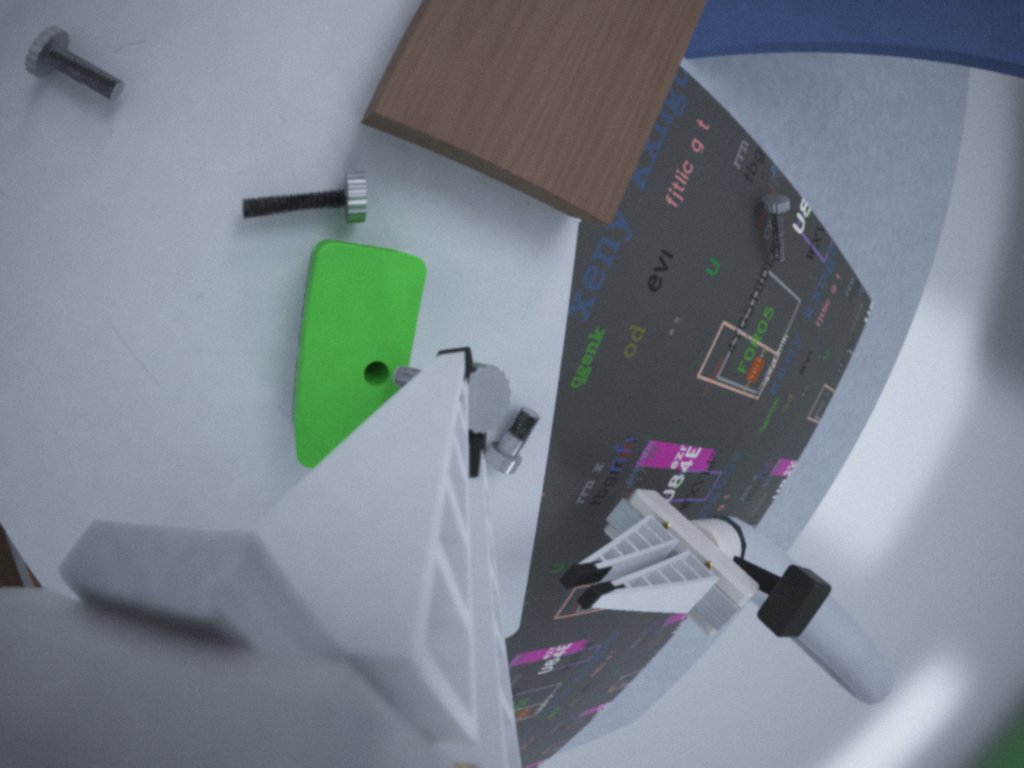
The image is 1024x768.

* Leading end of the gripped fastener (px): (402, 376)
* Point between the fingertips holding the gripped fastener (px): (463, 391)
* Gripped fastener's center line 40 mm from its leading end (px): (475, 396)
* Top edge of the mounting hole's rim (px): (375, 361)
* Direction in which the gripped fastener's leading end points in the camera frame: [-0.70, -0.16, 0.70]
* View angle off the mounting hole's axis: 22°
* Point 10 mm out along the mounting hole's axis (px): (382, 383)
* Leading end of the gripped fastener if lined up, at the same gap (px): (379, 377)
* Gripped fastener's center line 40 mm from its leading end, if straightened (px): (437, 424)
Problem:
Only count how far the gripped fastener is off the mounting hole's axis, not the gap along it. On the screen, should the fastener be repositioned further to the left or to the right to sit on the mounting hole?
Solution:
It should be repositioned further to the left.
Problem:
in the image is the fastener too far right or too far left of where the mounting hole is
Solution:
too far right
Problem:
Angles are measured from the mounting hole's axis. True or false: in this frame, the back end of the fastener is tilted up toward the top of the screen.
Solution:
True
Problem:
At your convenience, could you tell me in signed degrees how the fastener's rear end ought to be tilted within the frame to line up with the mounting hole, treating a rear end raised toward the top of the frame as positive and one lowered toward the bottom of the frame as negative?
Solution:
-7°
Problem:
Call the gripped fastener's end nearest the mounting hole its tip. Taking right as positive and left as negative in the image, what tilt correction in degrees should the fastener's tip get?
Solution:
18°
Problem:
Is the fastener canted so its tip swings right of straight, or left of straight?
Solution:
Left
